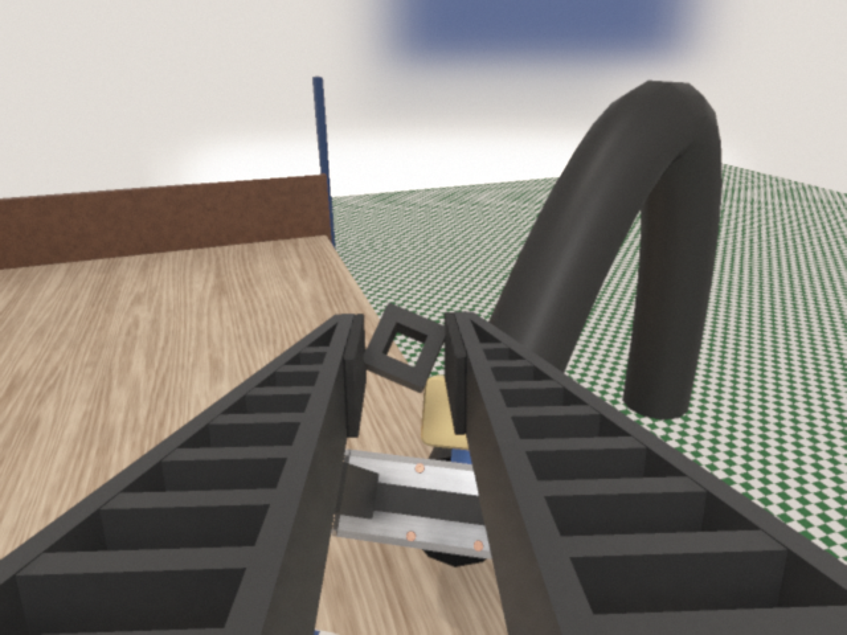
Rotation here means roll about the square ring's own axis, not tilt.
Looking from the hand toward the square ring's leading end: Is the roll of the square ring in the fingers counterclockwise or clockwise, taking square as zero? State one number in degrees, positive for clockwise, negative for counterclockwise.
+25.0
